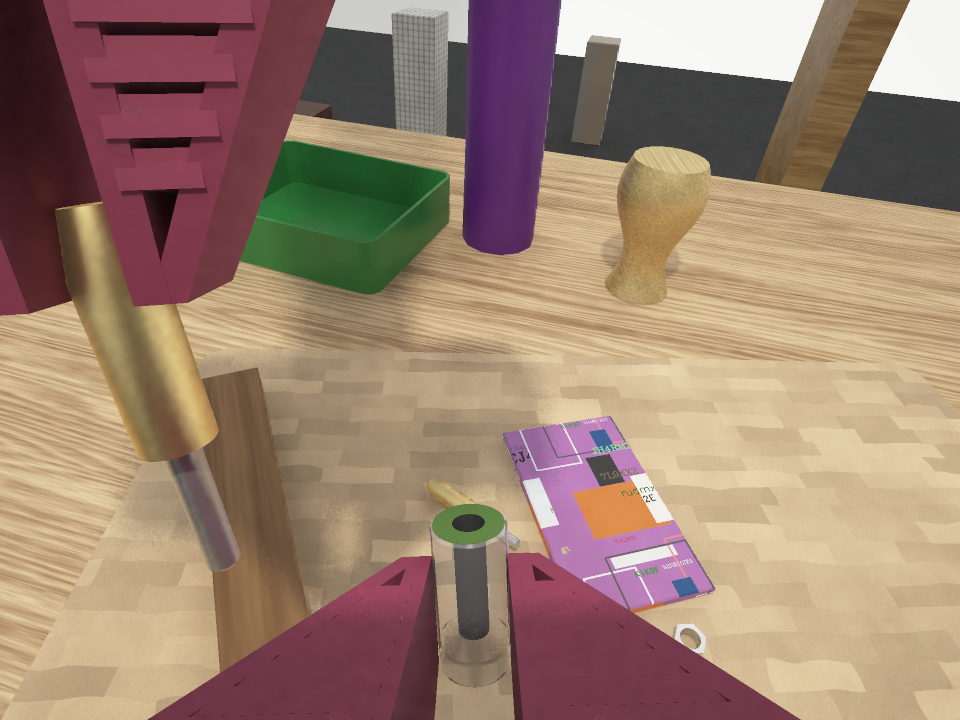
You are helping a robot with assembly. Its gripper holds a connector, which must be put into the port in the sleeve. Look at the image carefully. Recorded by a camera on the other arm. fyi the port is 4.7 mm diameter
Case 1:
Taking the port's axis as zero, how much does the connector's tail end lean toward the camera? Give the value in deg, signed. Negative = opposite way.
6

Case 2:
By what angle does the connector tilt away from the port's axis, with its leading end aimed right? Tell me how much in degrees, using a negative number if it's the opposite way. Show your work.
Leading end at [225, 563]
30 mm back along its center line: [141, 343]
If it were straight, that would be at [179, 331]
The difference has a component of 31.8 px left
At about 10.24 px/mm, that's 31.8 / 10.24 = 3.1 mm
Its tail end leans asin(3.1 / 30) = 6° that way, so its leading end points right
Answer: 6

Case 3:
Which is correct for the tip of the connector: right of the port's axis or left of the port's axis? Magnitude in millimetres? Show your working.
Leading end at [225, 563], port at [468, 522]
Gap along the axis ≈ 0.9 mm
Pushed straight in, it lands at [226, 569]
Its miss has a component of 245.8 px left
Scale that way ≈ 7.73 px/mm
Offset = 245.8 / 7.73 = 31.8 mm
Answer: Left, 31.8 mm

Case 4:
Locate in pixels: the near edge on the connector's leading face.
[223, 570]

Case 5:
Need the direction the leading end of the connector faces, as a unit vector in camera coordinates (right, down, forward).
[0.11, 0.91, 0.39]
